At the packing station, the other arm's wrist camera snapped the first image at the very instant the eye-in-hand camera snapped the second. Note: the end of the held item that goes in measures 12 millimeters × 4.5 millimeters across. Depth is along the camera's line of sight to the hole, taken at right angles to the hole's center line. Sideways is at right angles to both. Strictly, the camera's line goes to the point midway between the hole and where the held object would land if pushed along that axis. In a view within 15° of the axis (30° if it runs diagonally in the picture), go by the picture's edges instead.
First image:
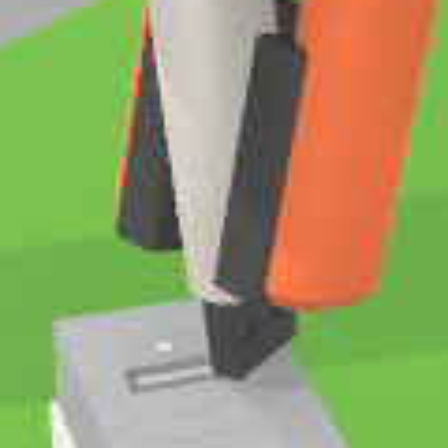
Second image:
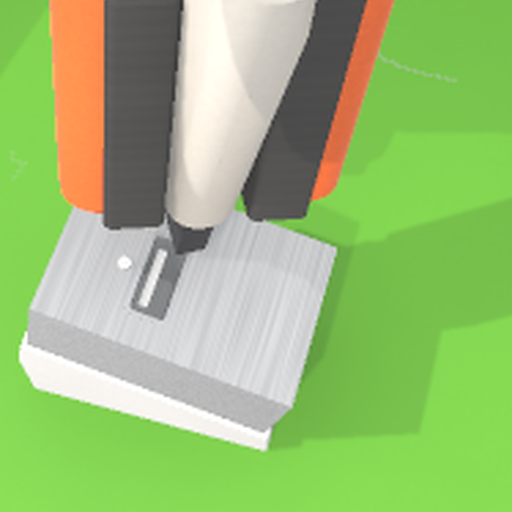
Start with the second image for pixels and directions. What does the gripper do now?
Tilt the held item's tail end 2° right and 7° farther from the camera, pivoting on its tip. Turn it 33° clockwise, as seen from its tail end. Shift the held item 10.3 mm closer to the camera. Then slide it straight in.
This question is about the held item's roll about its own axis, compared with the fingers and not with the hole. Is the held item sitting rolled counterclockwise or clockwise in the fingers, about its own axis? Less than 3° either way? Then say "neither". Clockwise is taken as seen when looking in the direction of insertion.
Counterclockwise
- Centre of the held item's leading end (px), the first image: x=255, y=353
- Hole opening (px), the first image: x=176, y=373
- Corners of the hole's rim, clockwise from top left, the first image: x=121, y=370, x=219, y=353, x=232, y=377, x=132, y=394
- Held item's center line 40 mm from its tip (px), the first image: x=219, y=62
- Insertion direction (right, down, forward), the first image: [-0.02, 0.77, 0.64]
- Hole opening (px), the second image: x=159, y=277
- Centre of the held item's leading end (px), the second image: x=180, y=215
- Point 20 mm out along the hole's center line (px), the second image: x=189, y=201
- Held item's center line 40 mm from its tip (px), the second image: x=232, y=39
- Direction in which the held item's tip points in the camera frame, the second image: [-0.03, 0.24, 0.97]
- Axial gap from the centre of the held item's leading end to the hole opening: 0.8 mm
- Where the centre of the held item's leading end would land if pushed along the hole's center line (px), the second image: x=179, y=218
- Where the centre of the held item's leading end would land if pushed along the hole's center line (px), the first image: x=255, y=358
